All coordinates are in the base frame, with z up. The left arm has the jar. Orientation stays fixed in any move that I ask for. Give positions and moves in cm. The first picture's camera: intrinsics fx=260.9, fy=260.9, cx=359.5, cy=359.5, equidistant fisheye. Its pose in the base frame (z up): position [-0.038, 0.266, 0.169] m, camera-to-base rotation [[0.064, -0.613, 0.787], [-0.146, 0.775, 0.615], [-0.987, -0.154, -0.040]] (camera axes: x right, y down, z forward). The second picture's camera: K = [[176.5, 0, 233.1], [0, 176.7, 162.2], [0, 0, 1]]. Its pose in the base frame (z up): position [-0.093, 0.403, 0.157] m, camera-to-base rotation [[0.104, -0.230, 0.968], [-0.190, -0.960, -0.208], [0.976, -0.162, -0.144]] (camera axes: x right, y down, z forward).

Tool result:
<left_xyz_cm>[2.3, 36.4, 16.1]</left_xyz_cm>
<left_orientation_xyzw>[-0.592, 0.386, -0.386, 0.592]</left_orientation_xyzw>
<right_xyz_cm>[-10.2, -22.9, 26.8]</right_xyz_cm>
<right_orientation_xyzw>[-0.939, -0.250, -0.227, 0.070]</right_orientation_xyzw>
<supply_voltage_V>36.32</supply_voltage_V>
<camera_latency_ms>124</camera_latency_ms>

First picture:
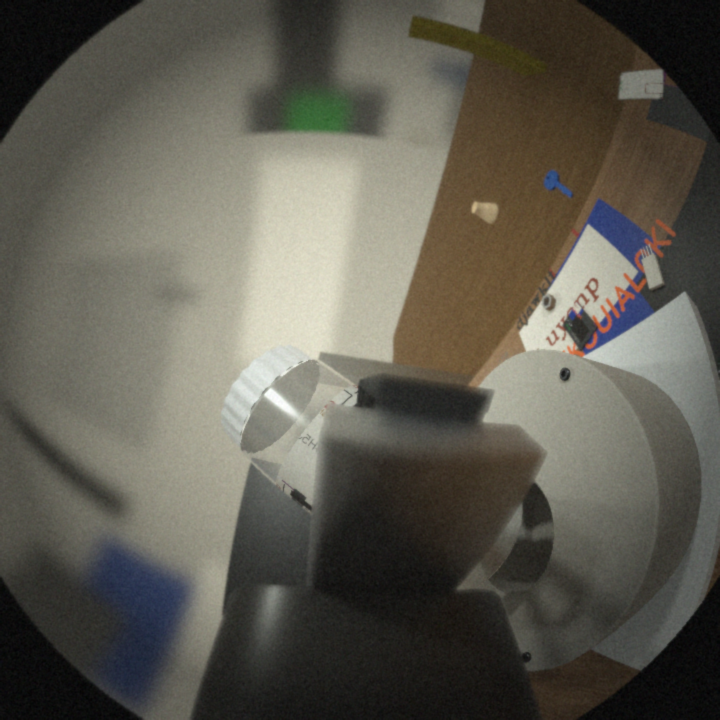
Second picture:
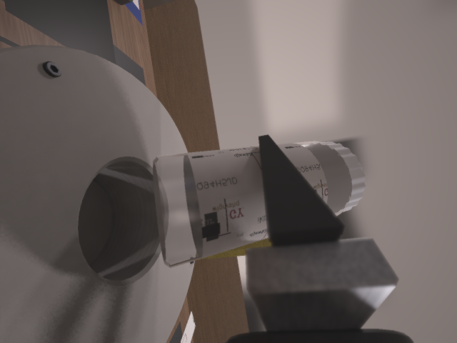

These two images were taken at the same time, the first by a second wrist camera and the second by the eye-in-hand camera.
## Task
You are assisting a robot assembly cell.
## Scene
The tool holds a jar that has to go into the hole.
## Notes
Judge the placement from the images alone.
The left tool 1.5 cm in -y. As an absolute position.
[2.3, 34.9, 16.1]
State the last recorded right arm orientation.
[-0.939, -0.250, -0.227, 0.070]
